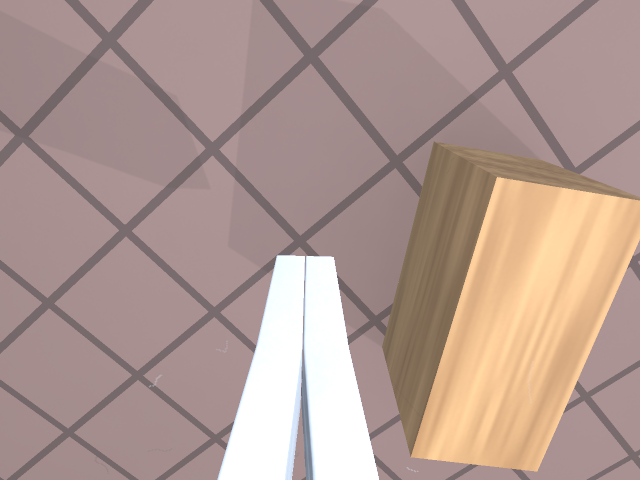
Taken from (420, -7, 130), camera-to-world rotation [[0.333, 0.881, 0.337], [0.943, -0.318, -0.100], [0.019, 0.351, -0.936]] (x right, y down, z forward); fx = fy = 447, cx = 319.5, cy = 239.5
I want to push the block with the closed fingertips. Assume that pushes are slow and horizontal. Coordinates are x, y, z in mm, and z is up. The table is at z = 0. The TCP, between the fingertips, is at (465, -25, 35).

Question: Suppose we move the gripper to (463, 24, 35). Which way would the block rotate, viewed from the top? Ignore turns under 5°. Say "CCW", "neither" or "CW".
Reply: CW

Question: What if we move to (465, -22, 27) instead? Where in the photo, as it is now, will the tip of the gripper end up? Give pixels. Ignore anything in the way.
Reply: (317, 270)

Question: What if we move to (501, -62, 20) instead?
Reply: (230, 402)

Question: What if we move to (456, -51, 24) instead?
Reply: (197, 270)

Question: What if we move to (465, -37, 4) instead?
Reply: (267, 255)

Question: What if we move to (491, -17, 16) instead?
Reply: (361, 325)
